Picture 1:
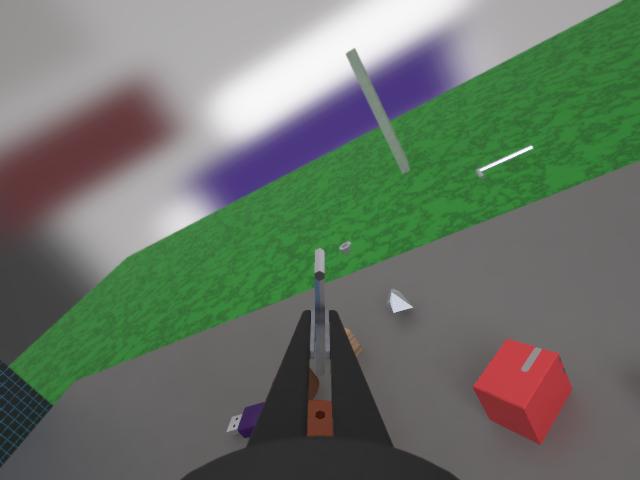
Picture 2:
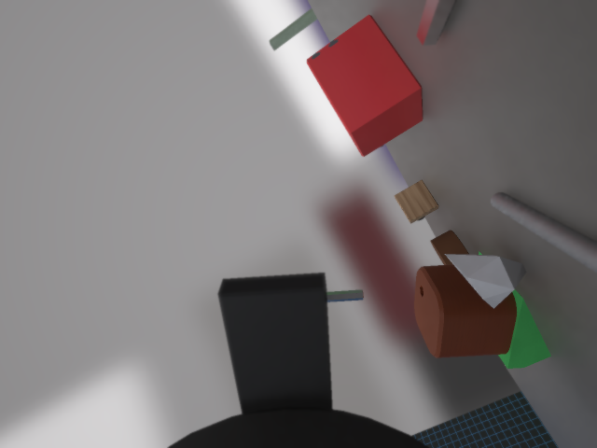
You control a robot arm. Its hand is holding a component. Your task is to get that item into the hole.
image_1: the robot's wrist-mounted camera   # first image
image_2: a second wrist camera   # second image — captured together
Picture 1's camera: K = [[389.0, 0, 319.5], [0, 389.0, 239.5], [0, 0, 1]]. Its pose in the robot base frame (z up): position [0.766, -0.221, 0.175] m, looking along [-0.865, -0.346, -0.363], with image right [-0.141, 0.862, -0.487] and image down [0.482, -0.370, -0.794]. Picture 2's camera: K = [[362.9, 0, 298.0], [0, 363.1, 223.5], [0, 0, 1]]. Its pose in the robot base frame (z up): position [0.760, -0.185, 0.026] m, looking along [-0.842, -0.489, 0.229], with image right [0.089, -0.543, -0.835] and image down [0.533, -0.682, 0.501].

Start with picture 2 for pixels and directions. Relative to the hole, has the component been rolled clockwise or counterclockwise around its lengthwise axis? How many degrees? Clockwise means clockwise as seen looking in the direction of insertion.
Unclear from this view: probably between 17° clockwise and 10° counterclockwise. A closer look or another angle would help.

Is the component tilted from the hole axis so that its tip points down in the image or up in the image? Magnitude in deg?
0°

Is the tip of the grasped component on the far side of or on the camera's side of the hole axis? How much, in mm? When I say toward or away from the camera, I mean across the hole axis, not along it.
camera's side, 0.3 mm

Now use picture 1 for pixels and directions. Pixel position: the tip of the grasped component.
(320, 373)

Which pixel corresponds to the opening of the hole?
(320, 414)

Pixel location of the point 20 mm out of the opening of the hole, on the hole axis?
(320, 385)

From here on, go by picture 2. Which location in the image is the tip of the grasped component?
(362, 294)

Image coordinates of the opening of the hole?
(421, 291)

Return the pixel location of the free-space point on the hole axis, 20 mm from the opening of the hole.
(379, 293)

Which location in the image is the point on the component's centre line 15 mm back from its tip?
(331, 296)

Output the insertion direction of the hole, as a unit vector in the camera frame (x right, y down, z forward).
[1.00, -0.07, -0.03]

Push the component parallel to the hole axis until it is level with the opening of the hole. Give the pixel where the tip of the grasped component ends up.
(421, 291)

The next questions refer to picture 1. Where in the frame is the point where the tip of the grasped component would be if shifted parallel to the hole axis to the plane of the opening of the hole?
(320, 415)
